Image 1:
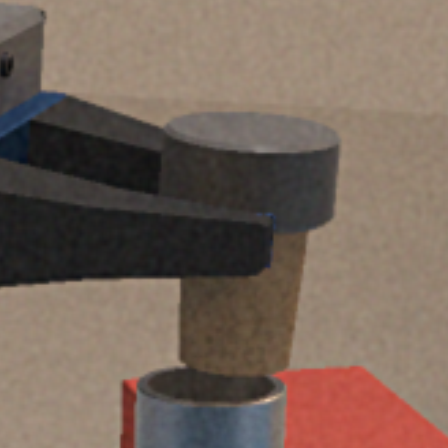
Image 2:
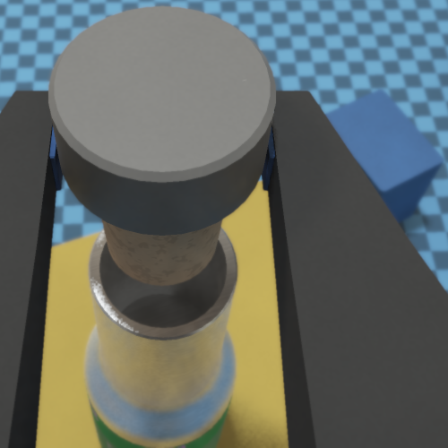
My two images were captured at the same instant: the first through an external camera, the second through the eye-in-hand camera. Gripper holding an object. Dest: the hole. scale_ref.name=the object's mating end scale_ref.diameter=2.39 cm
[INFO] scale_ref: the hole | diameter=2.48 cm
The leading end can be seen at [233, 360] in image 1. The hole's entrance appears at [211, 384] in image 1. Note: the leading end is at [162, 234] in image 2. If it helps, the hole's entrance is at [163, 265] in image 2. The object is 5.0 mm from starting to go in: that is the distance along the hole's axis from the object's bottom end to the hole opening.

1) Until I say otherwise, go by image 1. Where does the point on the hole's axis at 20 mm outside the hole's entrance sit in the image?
[214, 283]
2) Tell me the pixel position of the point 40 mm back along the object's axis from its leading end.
[250, 156]
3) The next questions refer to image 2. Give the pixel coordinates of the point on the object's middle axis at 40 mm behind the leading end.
[162, 104]
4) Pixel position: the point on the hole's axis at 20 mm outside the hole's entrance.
[164, 217]
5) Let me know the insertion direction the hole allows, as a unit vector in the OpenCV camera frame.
[-0.01, 0.59, 0.81]
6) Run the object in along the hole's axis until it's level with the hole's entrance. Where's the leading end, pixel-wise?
[161, 245]
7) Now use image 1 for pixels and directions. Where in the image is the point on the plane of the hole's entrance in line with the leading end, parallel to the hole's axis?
[233, 385]
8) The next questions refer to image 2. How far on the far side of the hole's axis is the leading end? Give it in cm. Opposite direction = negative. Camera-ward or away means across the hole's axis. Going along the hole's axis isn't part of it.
0.4
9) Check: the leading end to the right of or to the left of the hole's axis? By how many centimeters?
0.0 cm
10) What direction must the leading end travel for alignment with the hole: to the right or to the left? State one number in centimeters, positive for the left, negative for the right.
0.0
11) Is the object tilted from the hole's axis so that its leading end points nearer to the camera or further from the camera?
Nearer
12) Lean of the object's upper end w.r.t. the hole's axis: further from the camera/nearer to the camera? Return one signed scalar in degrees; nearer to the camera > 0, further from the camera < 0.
-2.3
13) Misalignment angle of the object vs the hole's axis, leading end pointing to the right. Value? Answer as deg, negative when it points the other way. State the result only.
0.7
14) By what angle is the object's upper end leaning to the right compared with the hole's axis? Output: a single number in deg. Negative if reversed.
-0.7
